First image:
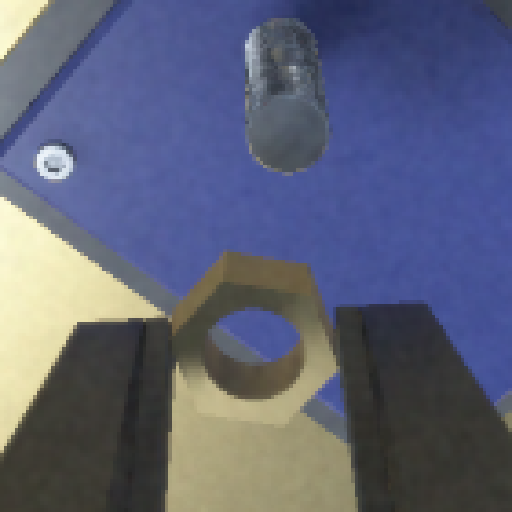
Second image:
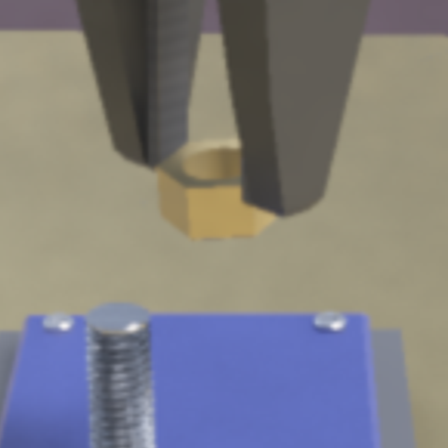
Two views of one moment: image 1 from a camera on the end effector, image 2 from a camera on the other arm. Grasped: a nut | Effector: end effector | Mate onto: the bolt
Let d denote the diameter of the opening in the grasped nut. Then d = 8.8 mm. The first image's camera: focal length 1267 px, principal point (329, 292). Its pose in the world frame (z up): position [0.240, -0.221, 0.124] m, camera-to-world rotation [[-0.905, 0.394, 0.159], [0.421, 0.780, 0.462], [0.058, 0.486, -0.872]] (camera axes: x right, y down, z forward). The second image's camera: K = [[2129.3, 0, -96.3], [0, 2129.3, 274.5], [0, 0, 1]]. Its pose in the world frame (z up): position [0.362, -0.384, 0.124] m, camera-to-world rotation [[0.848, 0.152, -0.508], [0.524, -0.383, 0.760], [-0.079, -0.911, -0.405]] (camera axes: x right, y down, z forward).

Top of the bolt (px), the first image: (288, 135)
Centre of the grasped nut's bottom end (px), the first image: (255, 320)
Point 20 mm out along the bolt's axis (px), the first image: (295, 232)
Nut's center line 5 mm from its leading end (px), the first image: (254, 346)
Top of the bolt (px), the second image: (117, 315)
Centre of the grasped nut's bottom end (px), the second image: (223, 214)
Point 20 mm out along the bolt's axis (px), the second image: (110, 158)
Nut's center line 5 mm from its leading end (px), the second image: (220, 177)
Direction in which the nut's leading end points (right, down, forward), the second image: [0.13, 0.88, 0.46]
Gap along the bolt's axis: 10.0 mm
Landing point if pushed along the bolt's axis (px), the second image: (224, 291)
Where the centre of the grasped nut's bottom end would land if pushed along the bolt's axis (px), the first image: (254, 268)
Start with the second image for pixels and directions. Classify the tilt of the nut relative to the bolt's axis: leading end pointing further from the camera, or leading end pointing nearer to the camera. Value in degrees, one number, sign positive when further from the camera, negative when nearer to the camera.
4
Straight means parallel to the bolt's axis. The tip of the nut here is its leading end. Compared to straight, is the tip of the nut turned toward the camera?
No
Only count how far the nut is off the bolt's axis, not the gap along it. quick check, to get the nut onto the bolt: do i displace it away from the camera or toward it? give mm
toward the camera, 6.0 mm
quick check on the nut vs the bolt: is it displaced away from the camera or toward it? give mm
away from the camera, 6.0 mm
